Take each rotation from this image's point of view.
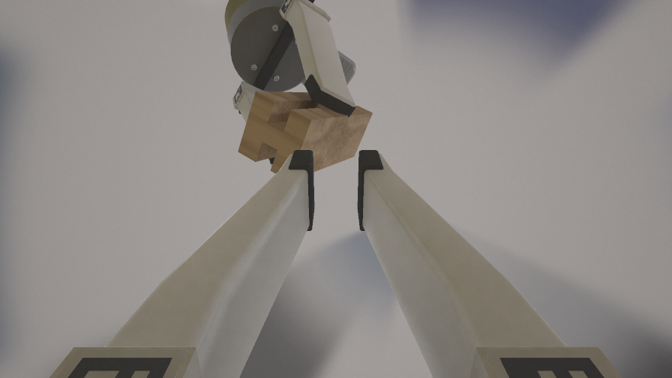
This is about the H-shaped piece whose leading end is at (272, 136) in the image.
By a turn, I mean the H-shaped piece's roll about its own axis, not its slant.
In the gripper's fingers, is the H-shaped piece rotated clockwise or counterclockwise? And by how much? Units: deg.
Counterclockwise, 14 deg
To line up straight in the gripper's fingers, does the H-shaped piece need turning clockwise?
Yes
